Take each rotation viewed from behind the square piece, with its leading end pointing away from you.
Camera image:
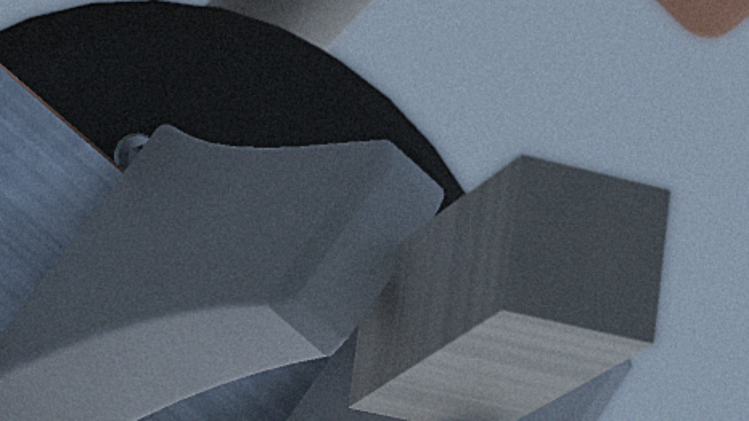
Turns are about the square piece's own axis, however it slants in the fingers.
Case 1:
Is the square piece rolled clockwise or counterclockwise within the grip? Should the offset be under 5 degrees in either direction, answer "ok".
clockwise
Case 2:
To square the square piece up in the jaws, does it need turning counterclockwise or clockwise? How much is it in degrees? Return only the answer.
26 degrees counterclockwise
